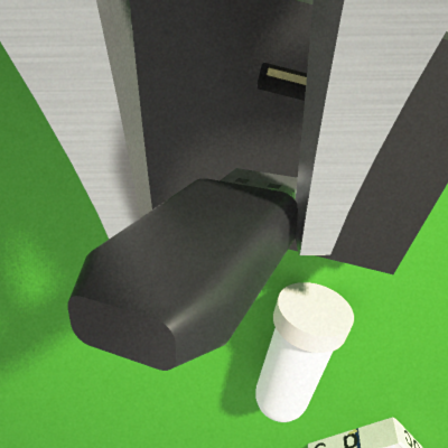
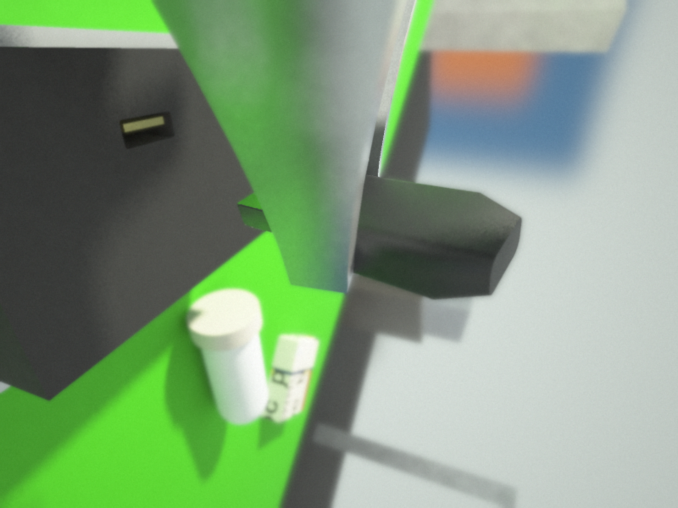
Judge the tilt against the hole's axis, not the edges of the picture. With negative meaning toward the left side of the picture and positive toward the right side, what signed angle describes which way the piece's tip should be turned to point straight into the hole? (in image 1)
-16°

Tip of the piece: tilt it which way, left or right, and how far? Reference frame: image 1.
16° to the left

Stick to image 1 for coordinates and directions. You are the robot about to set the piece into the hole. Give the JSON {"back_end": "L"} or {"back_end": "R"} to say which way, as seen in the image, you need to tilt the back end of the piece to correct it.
{"back_end": "R"}

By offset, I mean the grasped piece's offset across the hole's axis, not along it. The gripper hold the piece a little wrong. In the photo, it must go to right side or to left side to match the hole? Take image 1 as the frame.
Right side

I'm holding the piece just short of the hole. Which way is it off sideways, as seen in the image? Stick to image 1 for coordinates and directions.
Left.

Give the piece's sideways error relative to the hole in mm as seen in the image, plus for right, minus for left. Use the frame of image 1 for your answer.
-3 mm

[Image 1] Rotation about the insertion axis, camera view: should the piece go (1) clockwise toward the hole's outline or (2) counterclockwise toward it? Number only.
1

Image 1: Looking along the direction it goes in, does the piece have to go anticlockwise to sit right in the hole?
No

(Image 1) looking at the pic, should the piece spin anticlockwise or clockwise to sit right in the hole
clockwise

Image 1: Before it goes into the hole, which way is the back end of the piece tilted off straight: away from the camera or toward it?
The back end is tilted 8° toward the camera.

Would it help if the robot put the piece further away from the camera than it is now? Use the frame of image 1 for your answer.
No
